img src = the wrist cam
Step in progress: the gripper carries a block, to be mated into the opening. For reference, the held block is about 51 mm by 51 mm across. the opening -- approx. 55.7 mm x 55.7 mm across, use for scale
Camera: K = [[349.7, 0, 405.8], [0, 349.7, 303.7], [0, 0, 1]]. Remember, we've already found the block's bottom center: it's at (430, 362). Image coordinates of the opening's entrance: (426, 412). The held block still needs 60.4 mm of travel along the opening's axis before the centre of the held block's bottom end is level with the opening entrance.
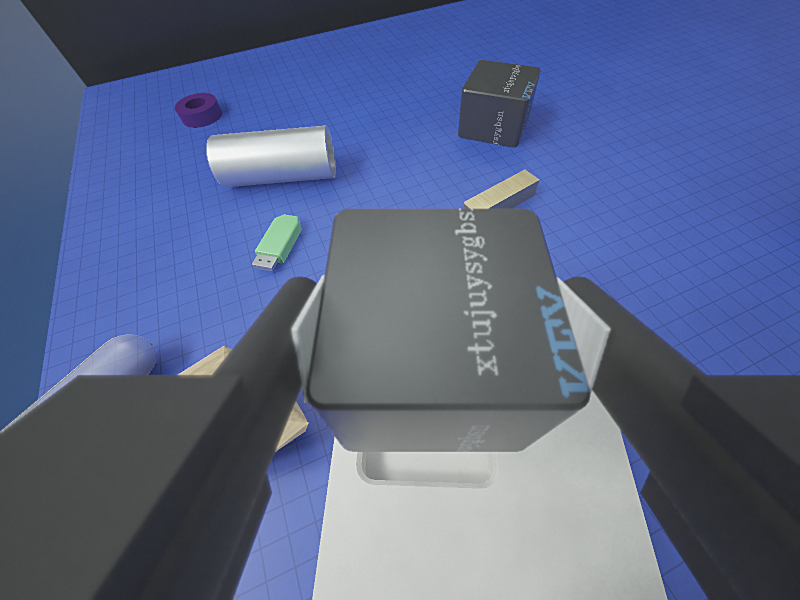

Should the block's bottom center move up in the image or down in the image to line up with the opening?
up

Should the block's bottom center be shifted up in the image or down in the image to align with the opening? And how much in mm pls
up, 1.4 mm

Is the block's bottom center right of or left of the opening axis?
right

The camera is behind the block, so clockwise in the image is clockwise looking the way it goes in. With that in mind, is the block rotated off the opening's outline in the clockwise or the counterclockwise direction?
It's rotated off in the counterclockwise direction.

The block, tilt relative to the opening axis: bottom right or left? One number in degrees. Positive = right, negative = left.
-3
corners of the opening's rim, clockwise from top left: (371, 354), (484, 356), (495, 483), (359, 478)
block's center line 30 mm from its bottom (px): (438, 310)
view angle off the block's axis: 24°
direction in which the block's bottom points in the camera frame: [0.00, 0.55, 0.84]
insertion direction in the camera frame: [0.04, 0.53, 0.84]
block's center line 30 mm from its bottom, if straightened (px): (432, 311)
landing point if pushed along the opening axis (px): (428, 415)
